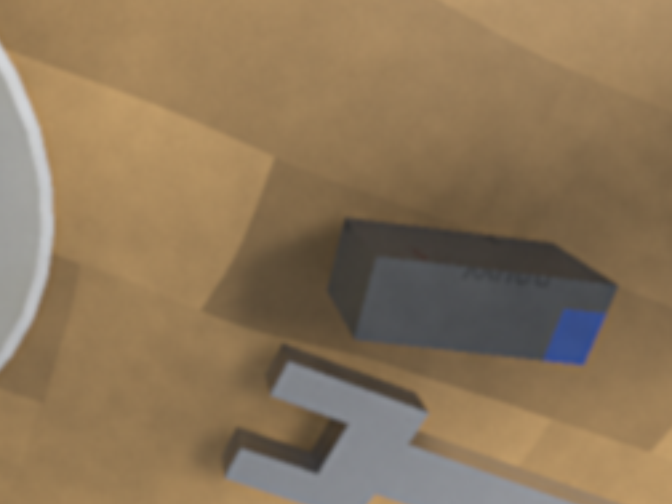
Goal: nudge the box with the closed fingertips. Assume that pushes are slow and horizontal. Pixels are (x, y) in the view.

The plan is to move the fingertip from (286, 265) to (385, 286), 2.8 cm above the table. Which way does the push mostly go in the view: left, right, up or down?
right

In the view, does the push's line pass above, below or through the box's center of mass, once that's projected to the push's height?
Through it

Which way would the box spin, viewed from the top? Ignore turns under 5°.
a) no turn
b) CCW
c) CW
a
